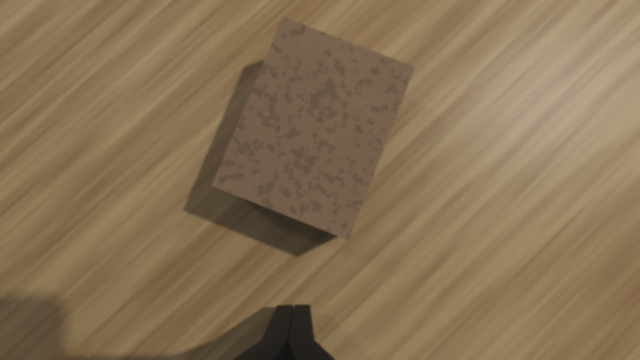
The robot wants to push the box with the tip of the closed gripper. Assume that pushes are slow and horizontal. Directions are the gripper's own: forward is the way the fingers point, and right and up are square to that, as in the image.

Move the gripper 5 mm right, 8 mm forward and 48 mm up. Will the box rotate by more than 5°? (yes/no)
no

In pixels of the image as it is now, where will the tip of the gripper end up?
(307, 195)

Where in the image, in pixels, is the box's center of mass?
(315, 133)
